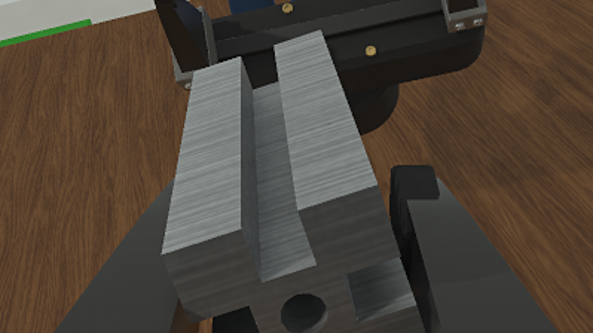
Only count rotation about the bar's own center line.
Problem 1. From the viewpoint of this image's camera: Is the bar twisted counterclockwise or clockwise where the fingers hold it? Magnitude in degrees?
Counterclockwise, 18 deg

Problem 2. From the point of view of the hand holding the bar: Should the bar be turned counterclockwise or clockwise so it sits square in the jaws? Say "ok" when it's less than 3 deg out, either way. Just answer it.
Clockwise
